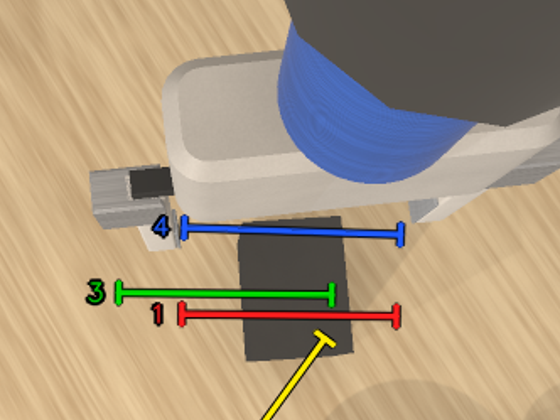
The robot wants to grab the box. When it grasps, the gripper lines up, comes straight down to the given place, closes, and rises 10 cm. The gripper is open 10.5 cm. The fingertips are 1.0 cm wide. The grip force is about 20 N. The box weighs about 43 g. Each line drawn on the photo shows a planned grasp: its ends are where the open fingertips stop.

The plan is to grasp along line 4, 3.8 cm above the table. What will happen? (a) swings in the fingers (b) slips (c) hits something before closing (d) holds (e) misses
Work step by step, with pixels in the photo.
Open fingertips: [184, 227] and [400, 234]
Way in: clear.
The fingers overlap it by 2.3 cm from their tips.
Width at the pads: 4.5 cm
Once gripped, the pads press on it head-on.
Weight: about 43 g
Center of mass: [290, 293], 3.0 cm horizontally from the middle of where it's gripped
The pads can hold that.
Answer: d
